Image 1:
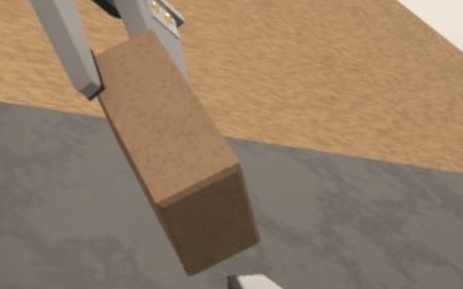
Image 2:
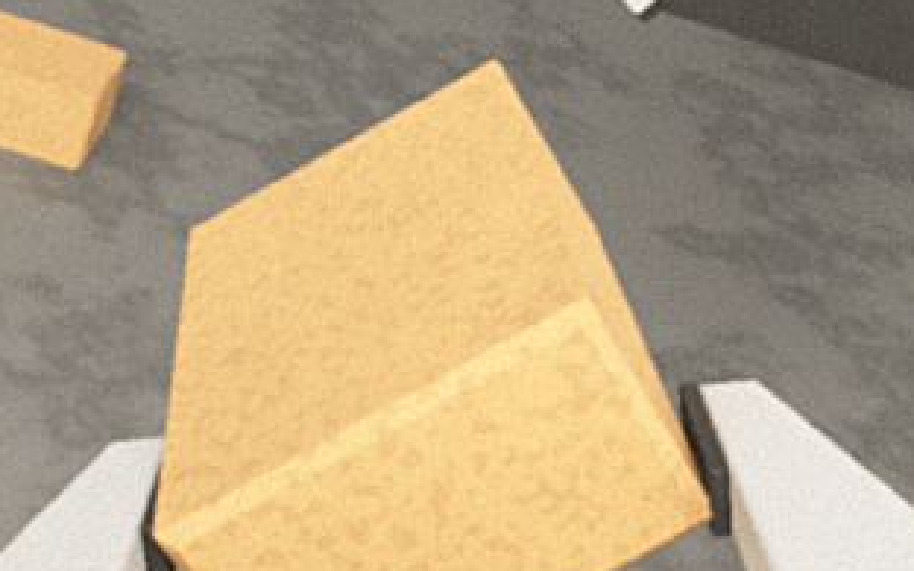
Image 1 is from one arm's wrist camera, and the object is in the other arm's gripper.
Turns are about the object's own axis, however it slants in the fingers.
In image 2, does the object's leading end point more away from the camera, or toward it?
Away
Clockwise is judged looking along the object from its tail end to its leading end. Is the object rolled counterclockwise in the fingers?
Yes
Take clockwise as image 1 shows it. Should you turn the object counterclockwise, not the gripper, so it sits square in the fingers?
Yes
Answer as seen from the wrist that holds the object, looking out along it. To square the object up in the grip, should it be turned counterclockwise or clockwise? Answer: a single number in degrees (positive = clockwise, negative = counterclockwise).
24
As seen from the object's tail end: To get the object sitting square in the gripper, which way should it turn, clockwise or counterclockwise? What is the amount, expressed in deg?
24° clockwise
